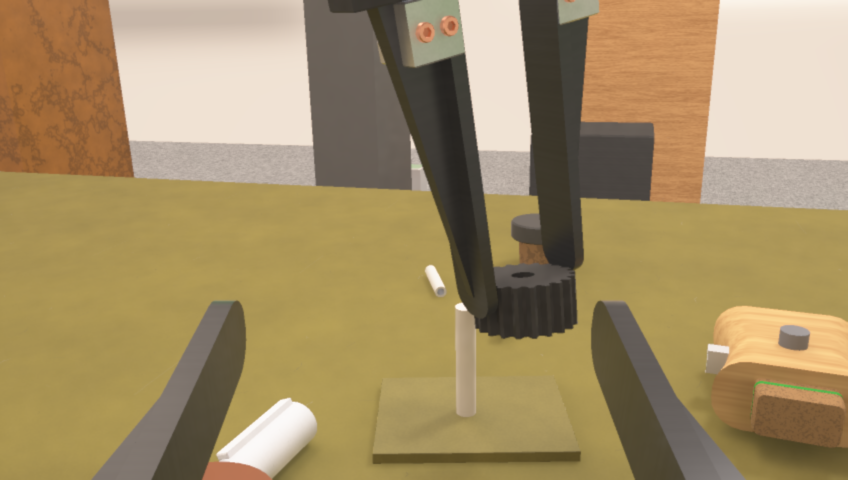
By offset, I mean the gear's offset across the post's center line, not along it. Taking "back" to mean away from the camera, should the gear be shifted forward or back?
back
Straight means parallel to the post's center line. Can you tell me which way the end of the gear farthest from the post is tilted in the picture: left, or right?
Left
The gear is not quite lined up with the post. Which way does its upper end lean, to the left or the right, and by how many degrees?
To the left, 4°
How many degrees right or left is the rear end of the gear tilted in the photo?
4° left.
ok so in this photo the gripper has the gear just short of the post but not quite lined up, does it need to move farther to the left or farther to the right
farther to the left
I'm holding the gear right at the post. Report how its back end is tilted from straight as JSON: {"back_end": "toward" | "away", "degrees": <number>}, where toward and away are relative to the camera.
{"back_end": "away", "degrees": 6}
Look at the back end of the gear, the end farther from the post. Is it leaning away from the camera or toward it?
Away
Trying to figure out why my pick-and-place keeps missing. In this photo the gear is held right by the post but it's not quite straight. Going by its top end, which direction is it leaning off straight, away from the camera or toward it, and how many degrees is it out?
Away from the camera, 6°
